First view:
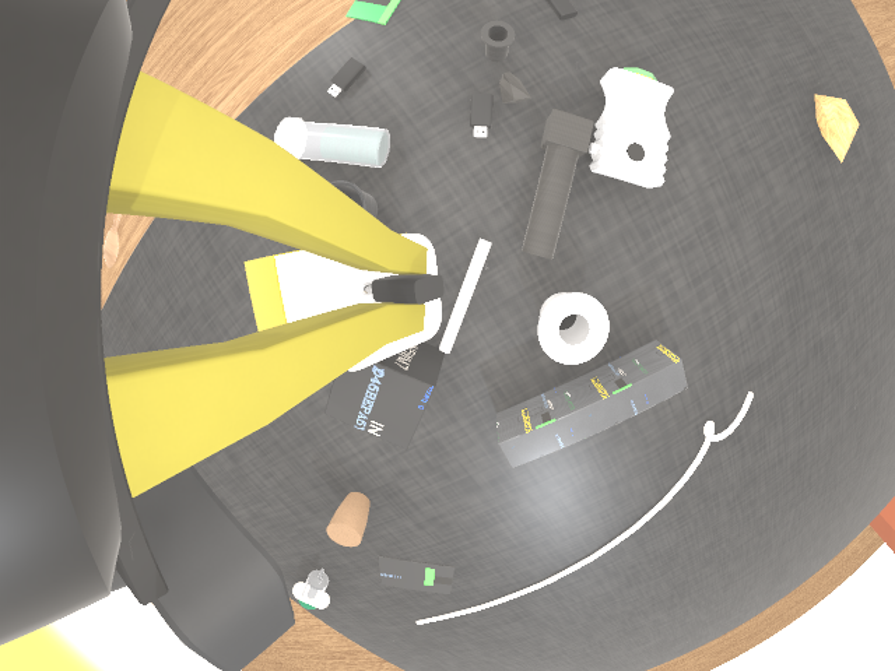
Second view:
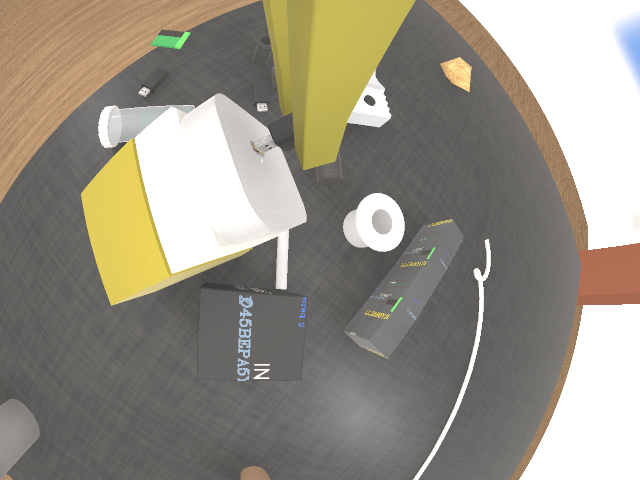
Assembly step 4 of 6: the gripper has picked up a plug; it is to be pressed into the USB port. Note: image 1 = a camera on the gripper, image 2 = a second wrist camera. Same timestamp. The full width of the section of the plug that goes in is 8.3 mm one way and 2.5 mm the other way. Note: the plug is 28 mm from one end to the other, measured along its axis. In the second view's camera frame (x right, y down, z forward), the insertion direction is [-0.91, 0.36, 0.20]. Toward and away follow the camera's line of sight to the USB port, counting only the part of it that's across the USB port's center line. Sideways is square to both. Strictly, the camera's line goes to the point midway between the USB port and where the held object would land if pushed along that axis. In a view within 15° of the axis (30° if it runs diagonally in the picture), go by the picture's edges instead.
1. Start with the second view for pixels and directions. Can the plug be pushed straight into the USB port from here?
Yes. It's lined up and straight, so push it straight in.
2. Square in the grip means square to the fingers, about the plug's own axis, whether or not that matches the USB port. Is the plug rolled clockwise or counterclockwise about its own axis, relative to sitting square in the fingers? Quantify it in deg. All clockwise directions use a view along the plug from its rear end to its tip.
counterclockwise, 14 deg
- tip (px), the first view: [373, 287]
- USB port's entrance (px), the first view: [373, 287]
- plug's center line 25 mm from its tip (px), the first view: [422, 288]
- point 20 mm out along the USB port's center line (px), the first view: [410, 288]
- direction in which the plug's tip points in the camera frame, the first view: [-0.76, -0.11, 0.64]
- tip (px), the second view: [258, 148]
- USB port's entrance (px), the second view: [257, 149]
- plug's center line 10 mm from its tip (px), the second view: [285, 134]
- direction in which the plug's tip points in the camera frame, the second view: [-0.91, 0.36, 0.20]
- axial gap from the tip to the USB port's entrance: 0.5 mm
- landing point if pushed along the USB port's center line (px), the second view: [257, 149]
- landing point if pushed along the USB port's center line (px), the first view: [372, 287]
